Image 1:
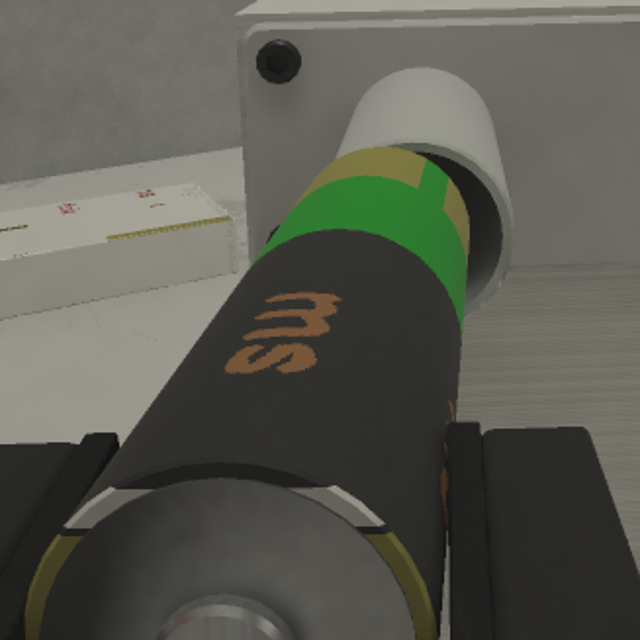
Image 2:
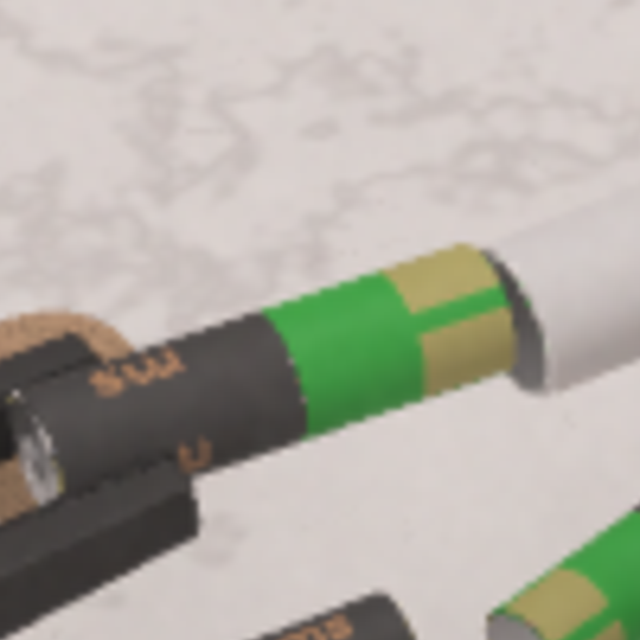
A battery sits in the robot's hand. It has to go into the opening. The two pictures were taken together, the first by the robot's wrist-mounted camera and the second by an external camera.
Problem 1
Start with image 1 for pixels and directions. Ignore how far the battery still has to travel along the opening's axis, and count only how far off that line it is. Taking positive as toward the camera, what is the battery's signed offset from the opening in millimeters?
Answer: +1.0 mm
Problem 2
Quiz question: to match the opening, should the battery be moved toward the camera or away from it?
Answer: Away from it
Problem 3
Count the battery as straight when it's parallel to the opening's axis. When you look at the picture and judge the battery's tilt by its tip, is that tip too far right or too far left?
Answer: The tip is too far right.
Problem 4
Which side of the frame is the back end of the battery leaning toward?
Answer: Left
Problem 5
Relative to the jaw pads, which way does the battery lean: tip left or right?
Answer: Right
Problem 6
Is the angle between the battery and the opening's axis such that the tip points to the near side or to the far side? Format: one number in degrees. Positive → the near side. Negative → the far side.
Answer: -1.7
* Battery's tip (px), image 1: (383, 230)
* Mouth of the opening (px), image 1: (414, 238)
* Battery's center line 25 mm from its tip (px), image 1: (351, 318)
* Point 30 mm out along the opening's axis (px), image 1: (404, 361)
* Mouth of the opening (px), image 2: (509, 324)
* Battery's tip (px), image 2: (486, 307)
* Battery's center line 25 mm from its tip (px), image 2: (315, 364)
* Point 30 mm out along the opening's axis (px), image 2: (309, 406)
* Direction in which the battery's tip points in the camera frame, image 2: [0.93, -0.30, 0.22]
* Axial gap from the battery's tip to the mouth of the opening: 1.7 mm
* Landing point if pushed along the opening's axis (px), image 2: (497, 302)
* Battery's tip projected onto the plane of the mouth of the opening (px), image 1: (384, 225)
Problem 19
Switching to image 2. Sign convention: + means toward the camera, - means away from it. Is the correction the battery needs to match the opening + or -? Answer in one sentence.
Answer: The correction is +.
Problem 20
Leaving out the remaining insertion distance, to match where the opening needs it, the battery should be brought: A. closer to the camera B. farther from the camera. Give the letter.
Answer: A
